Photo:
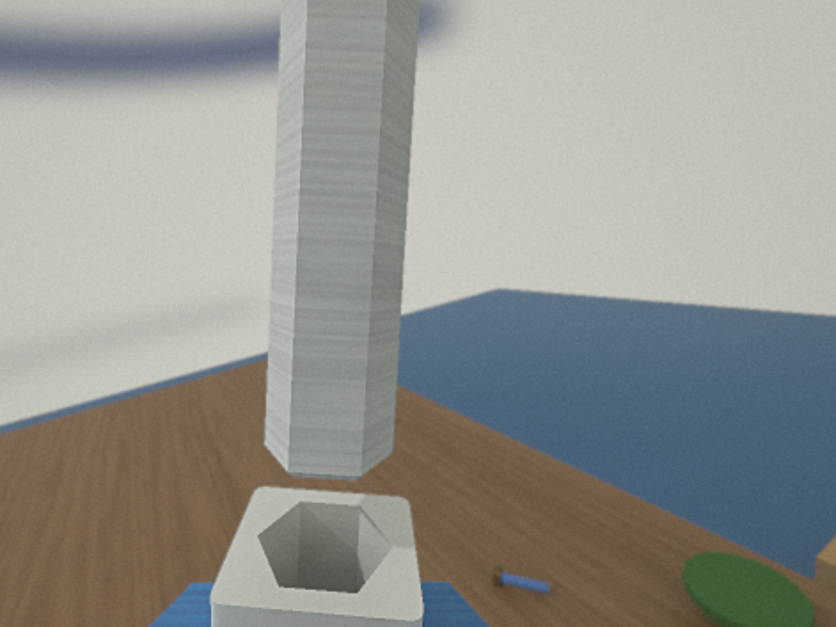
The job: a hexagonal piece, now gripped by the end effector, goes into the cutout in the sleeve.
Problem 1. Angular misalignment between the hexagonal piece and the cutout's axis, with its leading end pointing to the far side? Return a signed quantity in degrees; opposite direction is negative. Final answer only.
-6.6

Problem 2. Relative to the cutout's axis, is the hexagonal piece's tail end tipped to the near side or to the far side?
Far side

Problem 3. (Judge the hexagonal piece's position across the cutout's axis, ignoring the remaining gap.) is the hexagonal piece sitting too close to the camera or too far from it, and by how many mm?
too far from the camera, 5.2 mm

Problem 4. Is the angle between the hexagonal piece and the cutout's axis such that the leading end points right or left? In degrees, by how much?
Left, 0.4 degrees
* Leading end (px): (328, 456)
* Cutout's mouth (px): (324, 541)
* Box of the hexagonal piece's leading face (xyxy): [275, 437, 379, 480]
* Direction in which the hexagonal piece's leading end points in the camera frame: [-0.05, 1.00, 0.08]
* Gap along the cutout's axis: 10.2 mm
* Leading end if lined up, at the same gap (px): (327, 476)
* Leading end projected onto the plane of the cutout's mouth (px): (325, 516)
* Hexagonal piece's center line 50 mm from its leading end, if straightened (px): (343, 98)
